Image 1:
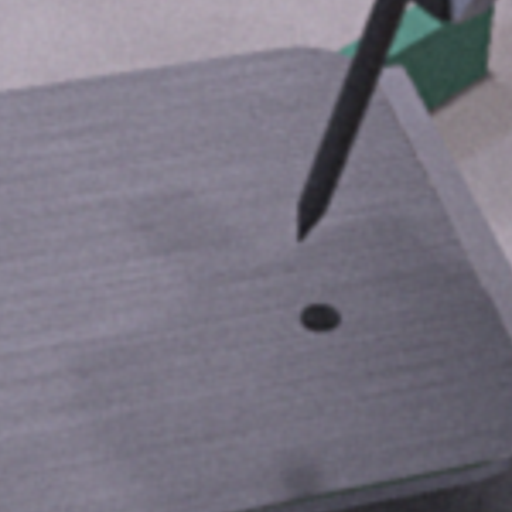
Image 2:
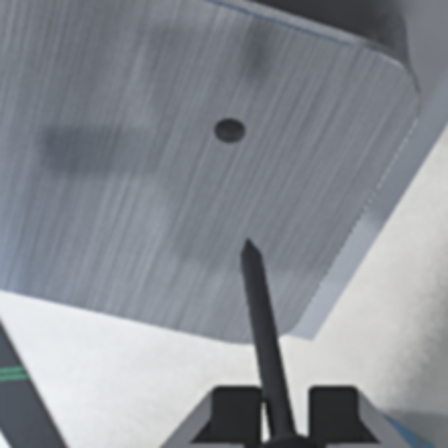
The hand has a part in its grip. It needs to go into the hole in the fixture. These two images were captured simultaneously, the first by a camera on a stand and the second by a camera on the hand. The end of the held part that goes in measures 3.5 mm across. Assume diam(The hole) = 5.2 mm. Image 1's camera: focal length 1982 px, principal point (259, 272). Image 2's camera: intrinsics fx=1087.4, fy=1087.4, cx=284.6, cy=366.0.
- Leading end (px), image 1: (299, 241)
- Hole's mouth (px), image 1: (320, 318)
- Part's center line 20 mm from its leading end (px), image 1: (352, 103)
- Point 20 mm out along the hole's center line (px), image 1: (326, 193)
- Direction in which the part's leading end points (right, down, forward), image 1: [-0.27, 0.73, 0.63]
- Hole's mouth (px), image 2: (229, 130)
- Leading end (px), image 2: (247, 239)
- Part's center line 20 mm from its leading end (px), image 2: (261, 315)
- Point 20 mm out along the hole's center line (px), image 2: (225, 219)
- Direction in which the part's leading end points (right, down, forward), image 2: [-0.12, -0.62, 0.77]
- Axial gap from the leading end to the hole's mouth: 18 mm
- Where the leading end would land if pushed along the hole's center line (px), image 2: (249, 160)
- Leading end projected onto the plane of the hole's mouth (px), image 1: (294, 353)

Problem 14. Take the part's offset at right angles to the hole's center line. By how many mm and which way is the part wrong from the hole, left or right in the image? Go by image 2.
3 mm right

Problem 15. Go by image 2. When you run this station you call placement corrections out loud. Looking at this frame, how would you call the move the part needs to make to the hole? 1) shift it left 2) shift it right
1

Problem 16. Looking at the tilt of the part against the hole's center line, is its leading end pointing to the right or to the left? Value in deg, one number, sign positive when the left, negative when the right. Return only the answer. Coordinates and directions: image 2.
6

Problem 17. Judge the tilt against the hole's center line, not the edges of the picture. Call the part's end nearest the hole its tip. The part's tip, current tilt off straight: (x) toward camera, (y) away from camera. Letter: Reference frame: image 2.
y

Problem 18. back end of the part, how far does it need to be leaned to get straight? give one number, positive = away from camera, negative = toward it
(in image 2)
+14°

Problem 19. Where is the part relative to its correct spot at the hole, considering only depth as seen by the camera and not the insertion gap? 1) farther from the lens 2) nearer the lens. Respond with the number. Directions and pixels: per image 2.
1

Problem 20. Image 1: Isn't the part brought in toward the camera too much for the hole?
Yes
